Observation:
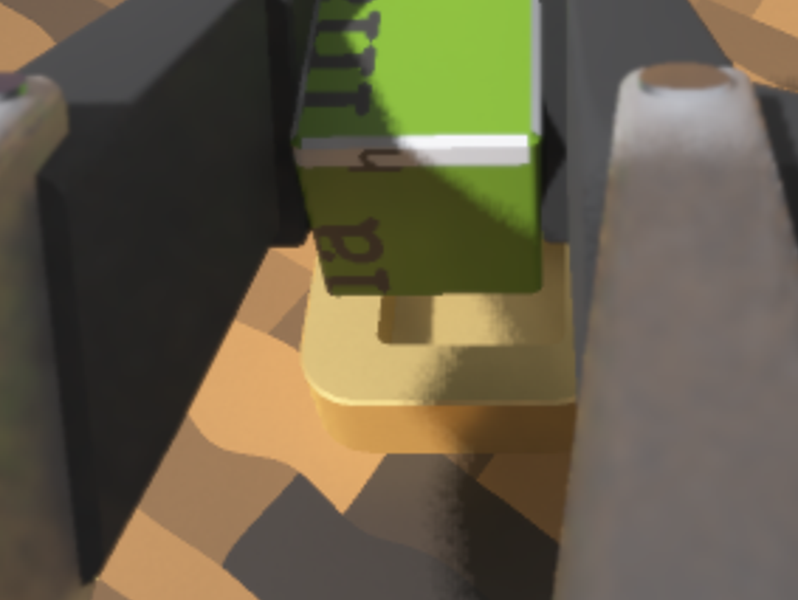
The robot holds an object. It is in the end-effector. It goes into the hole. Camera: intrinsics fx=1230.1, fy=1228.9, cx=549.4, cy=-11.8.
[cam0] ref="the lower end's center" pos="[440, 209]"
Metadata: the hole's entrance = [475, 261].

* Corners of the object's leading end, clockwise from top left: [354, 136], [535, 134], [536, 291], [333, 294]
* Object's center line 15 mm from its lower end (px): [428, 109]
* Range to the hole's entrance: 14.6 cm
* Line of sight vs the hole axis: 32 deg
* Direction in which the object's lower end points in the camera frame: [0.01, 0.72, 0.69]
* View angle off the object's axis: 37 deg
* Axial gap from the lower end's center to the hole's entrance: 22.2 mm
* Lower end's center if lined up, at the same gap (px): [460, 145]
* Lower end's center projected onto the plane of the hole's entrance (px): [458, 323]
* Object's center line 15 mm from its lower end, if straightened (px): [424, 114]
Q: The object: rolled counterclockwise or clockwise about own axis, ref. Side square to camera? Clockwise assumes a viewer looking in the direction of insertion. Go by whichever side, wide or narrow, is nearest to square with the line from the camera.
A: Clockwise
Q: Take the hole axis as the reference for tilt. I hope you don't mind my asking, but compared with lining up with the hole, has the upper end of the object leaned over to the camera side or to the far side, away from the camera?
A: Far side
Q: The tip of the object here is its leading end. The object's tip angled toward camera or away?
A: toward
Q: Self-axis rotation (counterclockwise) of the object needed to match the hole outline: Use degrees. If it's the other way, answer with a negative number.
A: -2
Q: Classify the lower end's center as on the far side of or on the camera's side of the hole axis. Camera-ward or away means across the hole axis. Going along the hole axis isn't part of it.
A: Camera's side
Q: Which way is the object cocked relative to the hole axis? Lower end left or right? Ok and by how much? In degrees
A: Left, 2 deg
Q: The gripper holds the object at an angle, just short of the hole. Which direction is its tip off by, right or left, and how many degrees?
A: Left, 2 degrees
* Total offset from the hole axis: 8.0 mm
